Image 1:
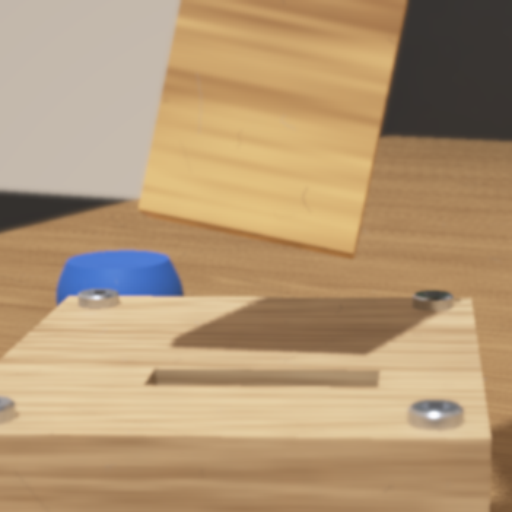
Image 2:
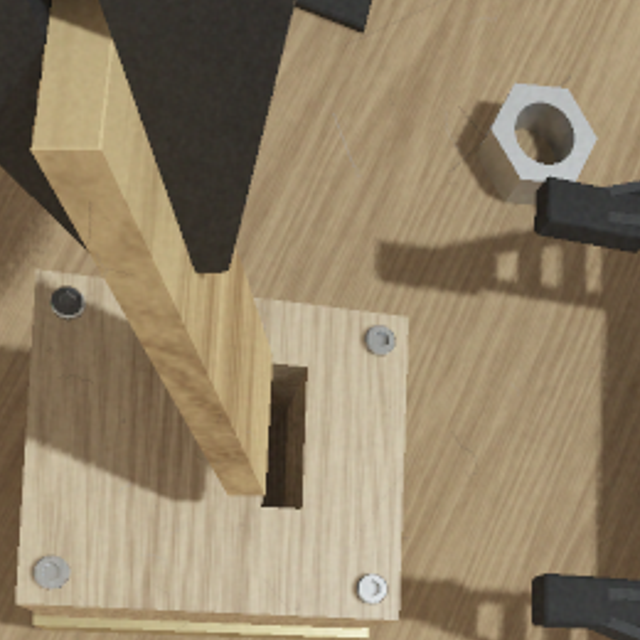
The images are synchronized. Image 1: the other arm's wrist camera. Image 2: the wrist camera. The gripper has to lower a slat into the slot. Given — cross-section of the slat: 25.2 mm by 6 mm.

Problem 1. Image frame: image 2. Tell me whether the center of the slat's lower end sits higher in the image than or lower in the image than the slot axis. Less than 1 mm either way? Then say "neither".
lower

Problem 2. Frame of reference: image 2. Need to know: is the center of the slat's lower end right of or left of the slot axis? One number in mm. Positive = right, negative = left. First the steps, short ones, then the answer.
Bottom at [250, 424], slot at [284, 436]
Gap along the axis ≈ 15.2 mm
Pushed straight in, it lands at [244, 444]
Its miss has a component of 40.6 px left
Scale that way ≈ 5.61 px/mm
Offset = 40.6 / 5.61 = 7.2 mm
Answer: -7.2

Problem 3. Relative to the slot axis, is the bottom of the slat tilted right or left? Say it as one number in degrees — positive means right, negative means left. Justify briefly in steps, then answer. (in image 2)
Bottom at [250, 424]
50 mm back along its center line: [169, 235]
If it were straight, that would be at [285, 323]
The difference has a component of 117.2 px left
At about 8.79 px/mm, that's 117.2 / 8.79 = 13.3 mm
Its rear end leans asin(13.3 / 50) = 15° that way, so its bottom points right
Answer: 15

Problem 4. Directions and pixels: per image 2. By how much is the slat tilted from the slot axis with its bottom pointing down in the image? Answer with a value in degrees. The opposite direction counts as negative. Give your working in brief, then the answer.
Bottom at [250, 424]
50 mm back along its center line: [169, 235]
If it were straight, that would be at [285, 323]
The difference has a component of 84.7 px up in the image
At about 8.34 px/mm, that's 84.7 / 8.34 = 10.2 mm
Its rear end leans asin(10.2 / 50) = 12° that way, so its bottom points down in the image
Answer: 12

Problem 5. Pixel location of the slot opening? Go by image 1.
[263, 377]

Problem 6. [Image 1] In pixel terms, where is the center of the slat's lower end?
[247, 235]

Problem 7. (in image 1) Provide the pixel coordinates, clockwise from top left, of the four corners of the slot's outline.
[154, 368], [379, 370], [378, 387], [143, 385]

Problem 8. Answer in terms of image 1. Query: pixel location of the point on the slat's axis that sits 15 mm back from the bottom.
[273, 108]

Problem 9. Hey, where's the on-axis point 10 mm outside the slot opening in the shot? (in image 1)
[261, 292]

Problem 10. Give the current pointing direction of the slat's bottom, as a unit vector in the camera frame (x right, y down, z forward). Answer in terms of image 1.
[-0.20, 0.98, 0.02]

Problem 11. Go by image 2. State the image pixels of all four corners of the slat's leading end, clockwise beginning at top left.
[237, 356], [272, 356], [265, 495], [228, 495]

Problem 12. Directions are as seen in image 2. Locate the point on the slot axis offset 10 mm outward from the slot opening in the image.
[291, 422]

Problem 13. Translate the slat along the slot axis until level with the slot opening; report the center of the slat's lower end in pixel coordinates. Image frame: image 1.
[250, 361]

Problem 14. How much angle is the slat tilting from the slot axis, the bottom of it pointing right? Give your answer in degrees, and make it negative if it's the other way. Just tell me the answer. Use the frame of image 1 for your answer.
-13

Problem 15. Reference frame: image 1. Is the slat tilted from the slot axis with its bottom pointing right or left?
left
